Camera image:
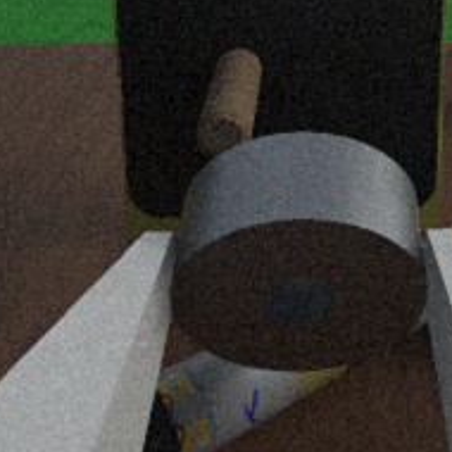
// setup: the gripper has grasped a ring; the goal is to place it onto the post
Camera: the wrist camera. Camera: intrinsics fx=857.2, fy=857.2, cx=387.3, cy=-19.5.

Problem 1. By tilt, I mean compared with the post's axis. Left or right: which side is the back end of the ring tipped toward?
Right
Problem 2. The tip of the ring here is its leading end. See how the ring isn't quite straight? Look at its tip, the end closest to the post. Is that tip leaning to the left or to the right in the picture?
Left
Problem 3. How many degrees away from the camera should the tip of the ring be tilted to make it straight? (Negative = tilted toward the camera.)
21.7°
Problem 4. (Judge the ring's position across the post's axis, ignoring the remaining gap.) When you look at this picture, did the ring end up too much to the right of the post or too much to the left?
right
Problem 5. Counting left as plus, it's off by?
-16 mm
